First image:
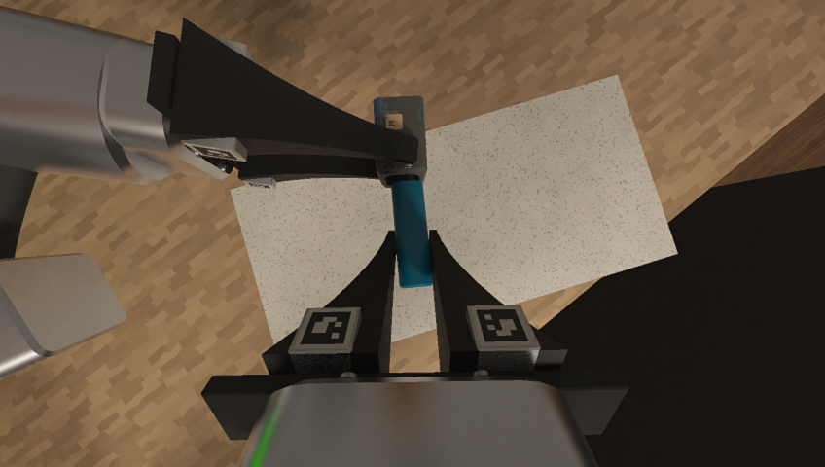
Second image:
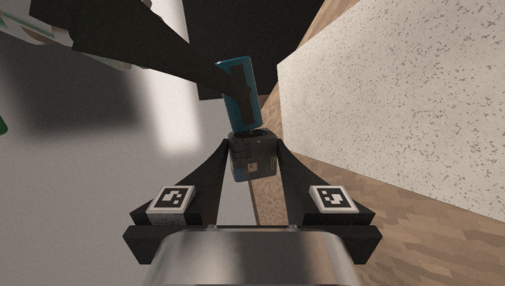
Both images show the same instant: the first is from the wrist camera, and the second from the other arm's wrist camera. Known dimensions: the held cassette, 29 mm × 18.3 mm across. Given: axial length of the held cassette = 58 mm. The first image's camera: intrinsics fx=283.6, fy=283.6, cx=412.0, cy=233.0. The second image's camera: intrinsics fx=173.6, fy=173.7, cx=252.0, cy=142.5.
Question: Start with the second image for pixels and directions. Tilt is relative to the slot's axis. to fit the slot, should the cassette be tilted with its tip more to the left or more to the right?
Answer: left

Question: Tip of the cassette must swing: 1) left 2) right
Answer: 1

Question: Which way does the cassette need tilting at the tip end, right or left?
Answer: Left

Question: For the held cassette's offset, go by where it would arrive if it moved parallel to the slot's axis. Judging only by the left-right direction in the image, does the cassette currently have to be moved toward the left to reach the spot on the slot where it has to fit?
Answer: No

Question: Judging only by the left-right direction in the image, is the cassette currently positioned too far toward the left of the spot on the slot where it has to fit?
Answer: Yes

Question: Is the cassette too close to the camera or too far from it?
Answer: Too far
